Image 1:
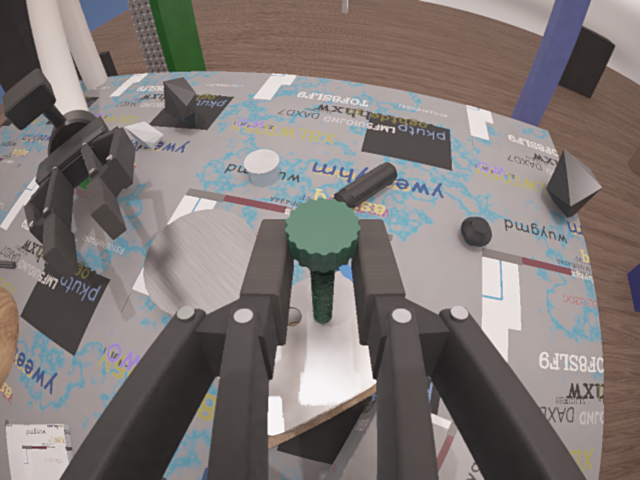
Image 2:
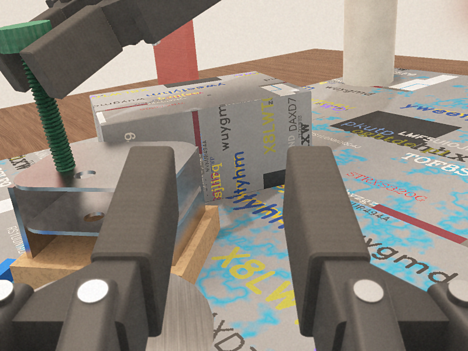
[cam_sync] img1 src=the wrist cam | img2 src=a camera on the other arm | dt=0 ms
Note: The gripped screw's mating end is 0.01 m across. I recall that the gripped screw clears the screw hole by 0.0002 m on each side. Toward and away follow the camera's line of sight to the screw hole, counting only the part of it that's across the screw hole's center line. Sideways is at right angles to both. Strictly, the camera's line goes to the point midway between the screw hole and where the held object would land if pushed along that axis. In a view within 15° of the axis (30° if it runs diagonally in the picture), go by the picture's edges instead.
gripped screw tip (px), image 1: (322, 315)
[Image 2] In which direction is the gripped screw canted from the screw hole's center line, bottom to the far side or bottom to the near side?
far side
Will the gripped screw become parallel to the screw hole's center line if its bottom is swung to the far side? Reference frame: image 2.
no
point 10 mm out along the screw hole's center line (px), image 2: (80, 155)
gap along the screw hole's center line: 0.5 mm
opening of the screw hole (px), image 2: (84, 174)
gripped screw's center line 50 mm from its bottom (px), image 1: (322, 259)
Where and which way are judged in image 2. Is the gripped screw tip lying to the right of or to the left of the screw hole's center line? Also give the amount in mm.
left, 7.8 mm
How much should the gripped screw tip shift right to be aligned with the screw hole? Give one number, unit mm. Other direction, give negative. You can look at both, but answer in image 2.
+7.8
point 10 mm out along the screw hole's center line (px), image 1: (289, 309)
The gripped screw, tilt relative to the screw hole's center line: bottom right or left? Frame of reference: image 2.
right
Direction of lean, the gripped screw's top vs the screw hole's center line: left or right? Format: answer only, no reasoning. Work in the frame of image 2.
left
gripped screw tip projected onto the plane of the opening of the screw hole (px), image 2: (66, 168)
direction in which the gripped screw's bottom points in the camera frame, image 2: [0.13, 0.90, 0.43]
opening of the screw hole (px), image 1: (291, 316)
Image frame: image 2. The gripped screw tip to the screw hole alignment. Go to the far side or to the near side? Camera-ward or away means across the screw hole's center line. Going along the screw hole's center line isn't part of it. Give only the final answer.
near side
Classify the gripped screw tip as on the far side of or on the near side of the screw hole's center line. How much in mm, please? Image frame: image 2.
far side, 13.5 mm
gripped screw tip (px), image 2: (66, 168)
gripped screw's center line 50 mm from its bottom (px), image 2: (35, 69)
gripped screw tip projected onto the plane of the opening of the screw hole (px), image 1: (322, 315)
